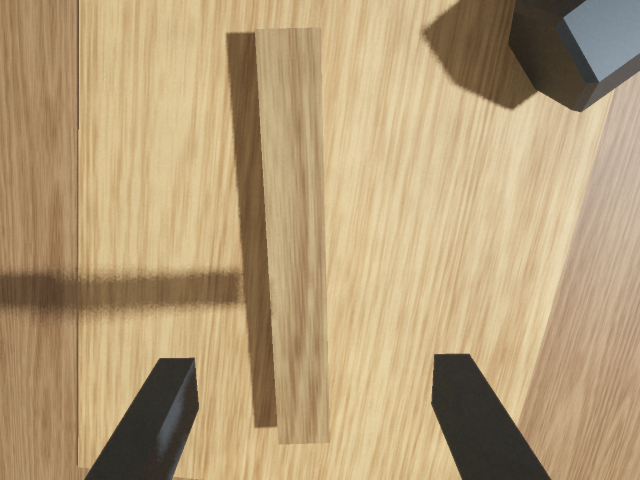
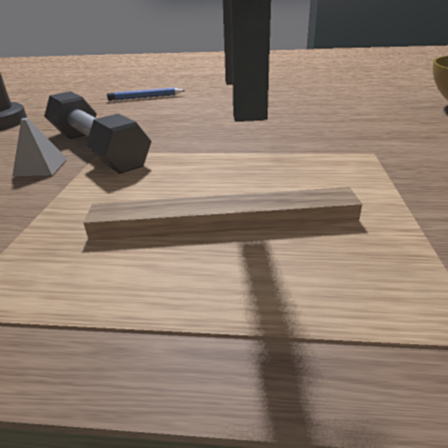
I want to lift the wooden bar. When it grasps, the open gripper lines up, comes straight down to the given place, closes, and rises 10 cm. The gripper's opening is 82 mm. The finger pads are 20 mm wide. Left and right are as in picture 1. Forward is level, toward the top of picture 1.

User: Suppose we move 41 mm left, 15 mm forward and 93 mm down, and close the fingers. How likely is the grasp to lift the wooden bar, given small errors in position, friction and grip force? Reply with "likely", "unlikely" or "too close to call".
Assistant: unlikely

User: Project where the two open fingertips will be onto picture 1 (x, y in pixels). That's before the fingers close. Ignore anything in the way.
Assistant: (159, 259) and (313, 257)

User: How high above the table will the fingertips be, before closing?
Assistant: 4 mm
